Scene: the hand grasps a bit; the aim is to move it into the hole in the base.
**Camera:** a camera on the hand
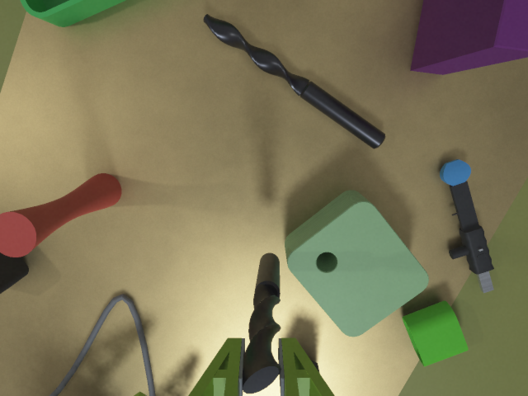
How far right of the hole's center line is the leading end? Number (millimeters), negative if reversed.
-29.3
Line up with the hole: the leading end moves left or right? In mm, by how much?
Right, 29.3 mm
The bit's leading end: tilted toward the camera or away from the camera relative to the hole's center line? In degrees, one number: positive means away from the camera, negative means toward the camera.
+7
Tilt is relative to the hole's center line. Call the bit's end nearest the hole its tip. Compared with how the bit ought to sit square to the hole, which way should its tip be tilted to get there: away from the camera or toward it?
Toward it
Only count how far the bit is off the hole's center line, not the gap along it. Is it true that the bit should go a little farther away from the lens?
Yes
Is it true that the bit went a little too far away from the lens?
No
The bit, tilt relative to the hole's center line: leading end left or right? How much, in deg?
0°
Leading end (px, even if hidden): [269, 262]
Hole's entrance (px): [326, 262]
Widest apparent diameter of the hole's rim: 21 px
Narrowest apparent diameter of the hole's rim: 20 px
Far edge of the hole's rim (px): [328, 272]
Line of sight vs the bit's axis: 14°
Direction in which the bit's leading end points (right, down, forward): [0.04, -0.07, 1.00]
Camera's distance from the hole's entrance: 22.0 cm
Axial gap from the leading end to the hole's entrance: 1.0 mm
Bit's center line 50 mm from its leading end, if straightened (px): [271, 306]
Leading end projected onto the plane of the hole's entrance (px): [269, 261]
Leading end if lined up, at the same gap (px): [327, 263]
